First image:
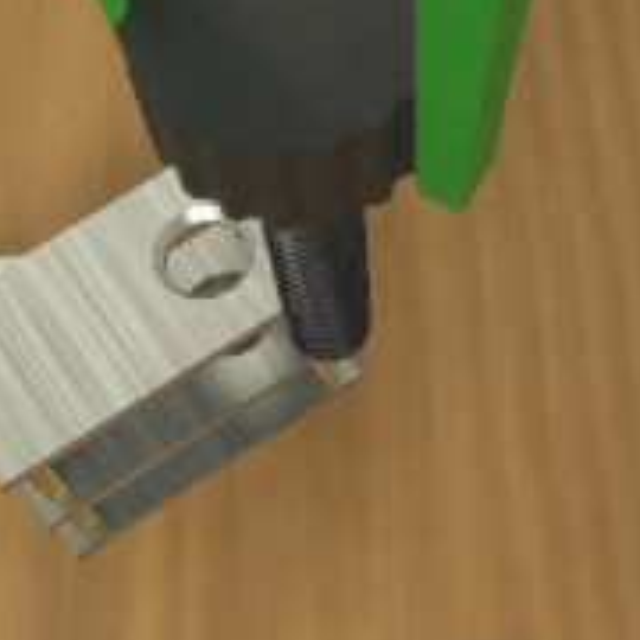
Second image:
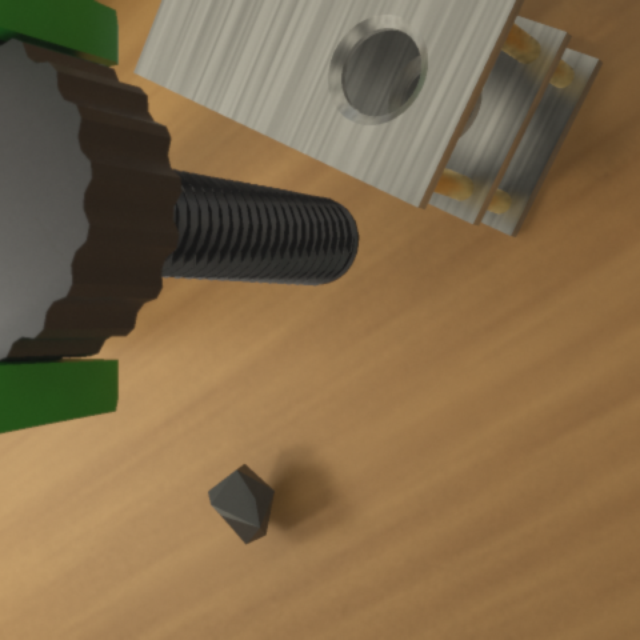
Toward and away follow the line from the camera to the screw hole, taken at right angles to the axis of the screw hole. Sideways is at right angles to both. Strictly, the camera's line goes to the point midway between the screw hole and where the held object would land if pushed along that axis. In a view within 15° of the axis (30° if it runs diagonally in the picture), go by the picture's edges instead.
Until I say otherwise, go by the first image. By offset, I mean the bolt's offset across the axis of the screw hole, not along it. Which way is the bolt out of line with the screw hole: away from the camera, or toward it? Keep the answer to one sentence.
It is out of line toward the camera.
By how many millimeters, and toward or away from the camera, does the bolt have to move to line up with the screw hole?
27.4 mm away from the camera.
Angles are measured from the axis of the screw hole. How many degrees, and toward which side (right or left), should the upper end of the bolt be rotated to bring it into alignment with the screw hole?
2° to the left
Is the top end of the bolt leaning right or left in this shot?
Right.
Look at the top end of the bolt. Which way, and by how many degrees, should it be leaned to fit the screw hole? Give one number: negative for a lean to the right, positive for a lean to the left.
+2°
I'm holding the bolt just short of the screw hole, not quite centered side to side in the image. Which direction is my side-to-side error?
Rightward.
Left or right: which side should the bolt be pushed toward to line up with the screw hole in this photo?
left
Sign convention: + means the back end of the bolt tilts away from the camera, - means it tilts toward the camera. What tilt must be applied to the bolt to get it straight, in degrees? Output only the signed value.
+2
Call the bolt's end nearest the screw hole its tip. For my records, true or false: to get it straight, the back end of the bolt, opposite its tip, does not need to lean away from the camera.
False
